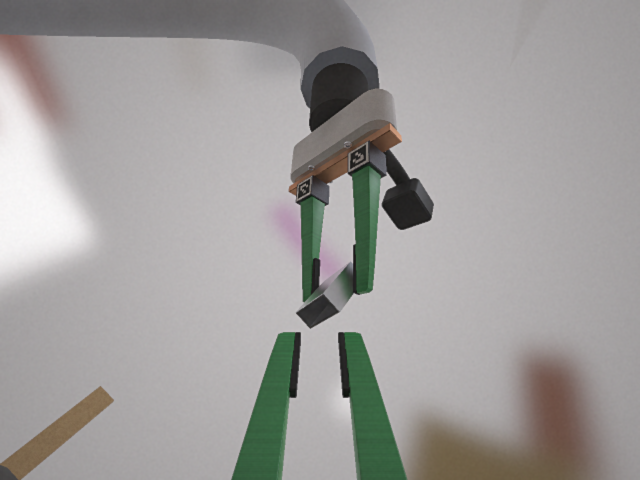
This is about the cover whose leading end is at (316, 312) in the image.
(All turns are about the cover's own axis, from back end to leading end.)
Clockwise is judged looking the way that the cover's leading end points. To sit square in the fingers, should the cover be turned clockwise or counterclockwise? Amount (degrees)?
counterclockwise, 16 degrees
